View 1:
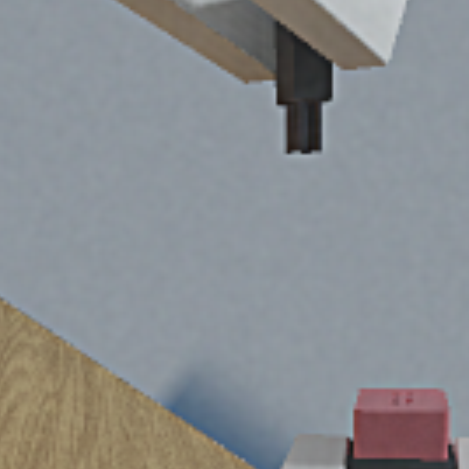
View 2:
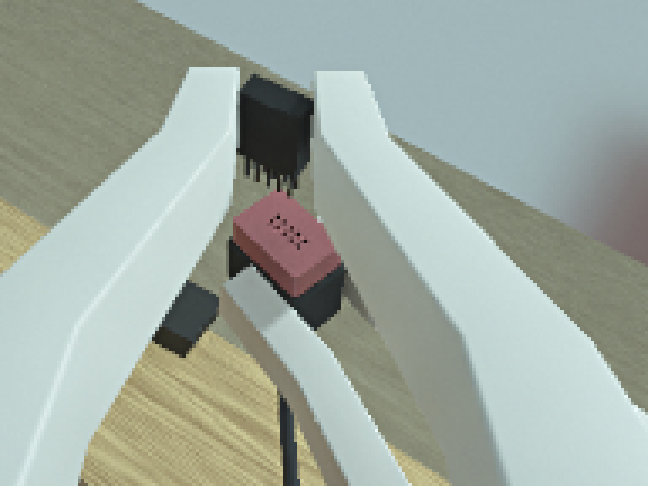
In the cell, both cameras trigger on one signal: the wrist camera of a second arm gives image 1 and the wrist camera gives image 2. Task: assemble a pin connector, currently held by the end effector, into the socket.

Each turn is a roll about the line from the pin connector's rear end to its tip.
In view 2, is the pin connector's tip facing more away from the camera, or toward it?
Away
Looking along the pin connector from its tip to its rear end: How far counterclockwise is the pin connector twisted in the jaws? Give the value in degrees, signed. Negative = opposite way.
28.7
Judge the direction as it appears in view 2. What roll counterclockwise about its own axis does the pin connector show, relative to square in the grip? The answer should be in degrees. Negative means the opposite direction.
-28.7
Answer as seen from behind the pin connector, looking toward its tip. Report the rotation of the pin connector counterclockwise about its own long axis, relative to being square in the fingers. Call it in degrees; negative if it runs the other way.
-28.7
